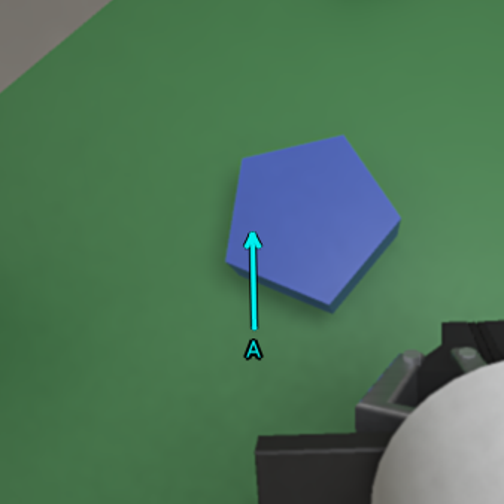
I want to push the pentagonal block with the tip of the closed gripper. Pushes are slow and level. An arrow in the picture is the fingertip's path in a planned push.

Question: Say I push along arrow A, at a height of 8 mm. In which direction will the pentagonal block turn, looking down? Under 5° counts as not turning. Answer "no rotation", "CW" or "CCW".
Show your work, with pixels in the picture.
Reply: The push goes from (254, 328) to (252, 234).
In the picture, it goes mostly up.
The center of mass is at (311, 221). Projected to the push's height, it's at (312, 226).
The push's line passes left of the center of mass.
Pushing up, left of the center of mass, turns it clockwise.
Answer: CW
